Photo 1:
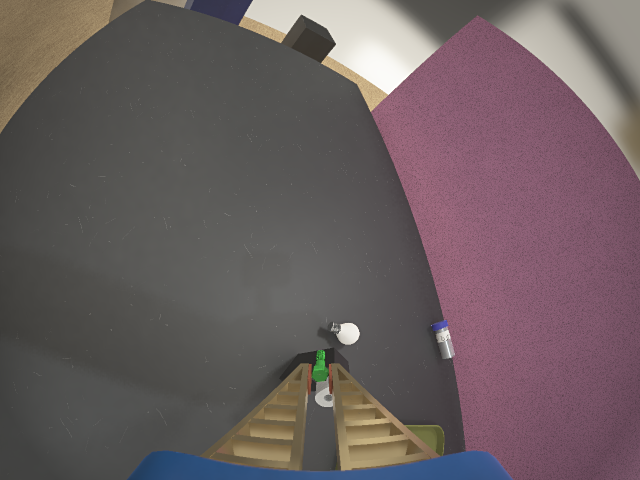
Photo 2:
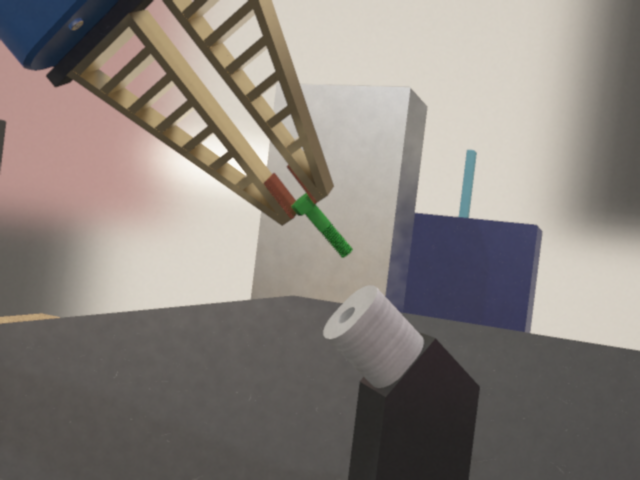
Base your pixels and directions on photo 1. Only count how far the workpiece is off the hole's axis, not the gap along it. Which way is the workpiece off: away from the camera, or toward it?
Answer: toward
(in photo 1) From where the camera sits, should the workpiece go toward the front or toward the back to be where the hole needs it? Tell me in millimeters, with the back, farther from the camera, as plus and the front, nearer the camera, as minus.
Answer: +43 mm
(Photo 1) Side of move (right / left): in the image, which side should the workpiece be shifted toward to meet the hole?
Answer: Right
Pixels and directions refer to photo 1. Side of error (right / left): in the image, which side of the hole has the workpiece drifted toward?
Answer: Left
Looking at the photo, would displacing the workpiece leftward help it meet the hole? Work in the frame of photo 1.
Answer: No
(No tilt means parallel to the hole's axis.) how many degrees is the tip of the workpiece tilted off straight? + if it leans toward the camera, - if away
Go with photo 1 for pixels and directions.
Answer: -4°
